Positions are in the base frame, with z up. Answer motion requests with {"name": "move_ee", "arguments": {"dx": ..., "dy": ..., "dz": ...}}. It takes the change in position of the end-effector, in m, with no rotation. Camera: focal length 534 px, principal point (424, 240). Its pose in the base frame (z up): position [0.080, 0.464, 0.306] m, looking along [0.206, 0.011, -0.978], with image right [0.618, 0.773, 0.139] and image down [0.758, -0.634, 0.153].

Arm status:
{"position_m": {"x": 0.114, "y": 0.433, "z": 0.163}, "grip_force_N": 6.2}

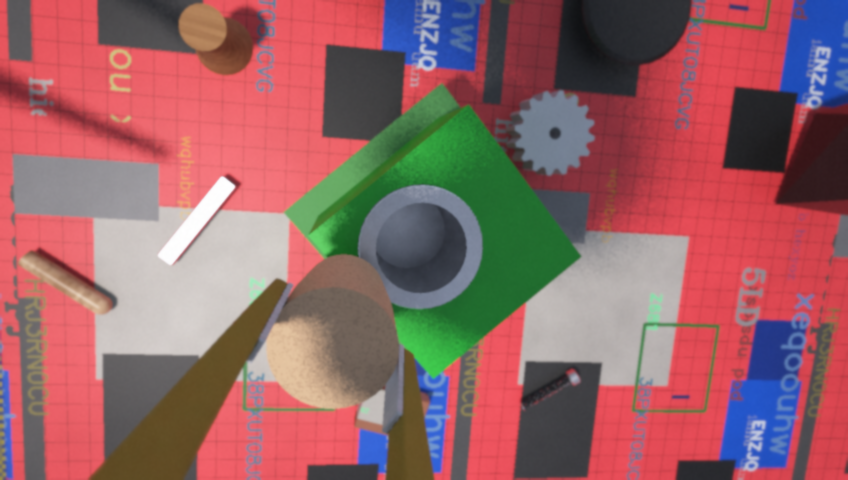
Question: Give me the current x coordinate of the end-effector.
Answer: 0.114
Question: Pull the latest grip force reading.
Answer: 6.2 N
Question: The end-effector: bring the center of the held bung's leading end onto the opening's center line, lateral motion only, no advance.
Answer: {"name": "move_ee", "arguments": {"dx": 0.006, "dy": 0.030, "dz": 0.000}}
